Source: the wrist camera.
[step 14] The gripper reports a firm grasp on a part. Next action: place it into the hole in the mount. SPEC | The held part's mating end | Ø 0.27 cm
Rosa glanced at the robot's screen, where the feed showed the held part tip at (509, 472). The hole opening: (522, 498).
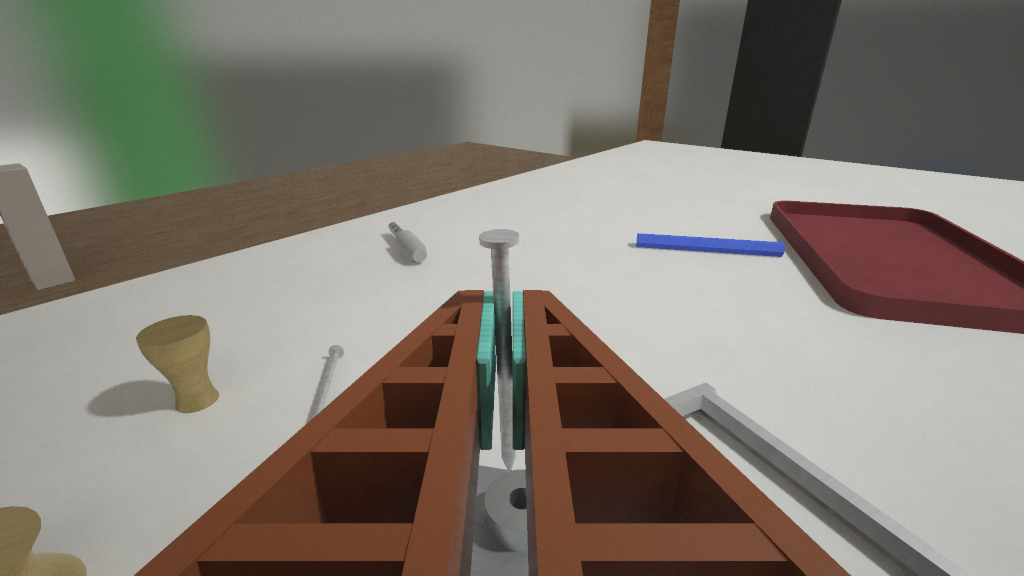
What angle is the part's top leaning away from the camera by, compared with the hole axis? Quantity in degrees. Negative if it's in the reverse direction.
0

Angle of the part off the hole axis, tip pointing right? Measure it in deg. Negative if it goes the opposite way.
2

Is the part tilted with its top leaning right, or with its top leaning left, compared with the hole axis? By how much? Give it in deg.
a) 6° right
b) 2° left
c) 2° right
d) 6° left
b

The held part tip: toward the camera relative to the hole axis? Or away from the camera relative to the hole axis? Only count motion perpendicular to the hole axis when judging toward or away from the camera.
toward

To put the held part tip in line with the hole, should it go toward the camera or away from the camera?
away

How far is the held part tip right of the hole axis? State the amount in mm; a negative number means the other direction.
-2.5
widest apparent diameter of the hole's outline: 26 px
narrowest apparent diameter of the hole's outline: 22 px
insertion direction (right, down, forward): [0.00, 0.90, 0.44]
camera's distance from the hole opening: 10.5 cm
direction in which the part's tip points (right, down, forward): [0.03, 0.90, 0.44]
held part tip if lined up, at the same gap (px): (522, 467)
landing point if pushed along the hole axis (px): (509, 503)
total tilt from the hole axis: 2°
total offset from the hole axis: 2.8 mm
